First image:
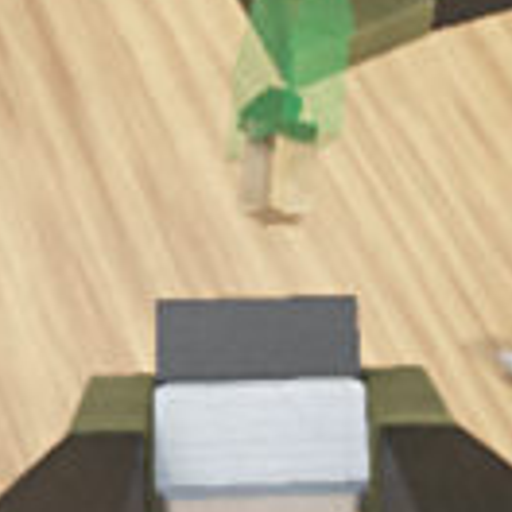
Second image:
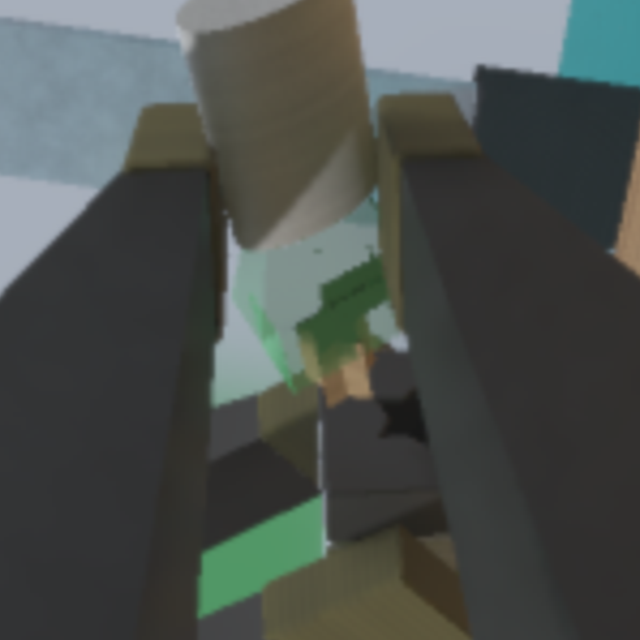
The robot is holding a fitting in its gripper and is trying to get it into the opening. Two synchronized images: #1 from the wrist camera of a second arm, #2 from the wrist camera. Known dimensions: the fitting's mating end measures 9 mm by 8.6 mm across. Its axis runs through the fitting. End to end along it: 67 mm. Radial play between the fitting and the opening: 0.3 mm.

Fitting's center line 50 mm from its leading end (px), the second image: x=288, y=110
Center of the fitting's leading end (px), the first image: x=275, y=217
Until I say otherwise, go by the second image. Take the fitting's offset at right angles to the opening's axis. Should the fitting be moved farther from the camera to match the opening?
Yes
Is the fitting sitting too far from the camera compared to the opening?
No
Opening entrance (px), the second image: x=411, y=415
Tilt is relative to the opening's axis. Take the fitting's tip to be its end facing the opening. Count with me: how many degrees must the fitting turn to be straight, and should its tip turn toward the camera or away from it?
7 degrees, toward the camera.
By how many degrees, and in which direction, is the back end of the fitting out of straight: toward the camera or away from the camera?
7°, toward the camera
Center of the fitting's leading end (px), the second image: x=343, y=379
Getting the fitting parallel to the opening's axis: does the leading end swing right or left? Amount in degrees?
Left, 6 degrees
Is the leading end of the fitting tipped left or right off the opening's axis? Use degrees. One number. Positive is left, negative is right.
-6
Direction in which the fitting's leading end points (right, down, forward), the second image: [0.12, 0.69, 0.72]
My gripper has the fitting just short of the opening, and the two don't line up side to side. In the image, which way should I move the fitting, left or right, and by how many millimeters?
Right, 8.9 mm
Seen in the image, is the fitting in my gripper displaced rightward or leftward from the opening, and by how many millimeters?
Leftward, 8.9 mm
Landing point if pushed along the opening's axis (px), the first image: x=279, y=304
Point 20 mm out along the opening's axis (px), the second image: x=415, y=314
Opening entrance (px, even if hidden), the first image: x=256, y=332
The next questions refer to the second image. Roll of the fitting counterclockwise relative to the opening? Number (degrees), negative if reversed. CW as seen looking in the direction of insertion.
+26
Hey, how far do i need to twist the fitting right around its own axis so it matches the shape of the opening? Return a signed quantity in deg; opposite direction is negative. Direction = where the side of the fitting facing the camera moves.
-26
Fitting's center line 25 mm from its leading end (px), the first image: x=291, y=32
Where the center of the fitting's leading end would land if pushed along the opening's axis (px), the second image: x=344, y=436
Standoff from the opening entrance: 11.5 mm
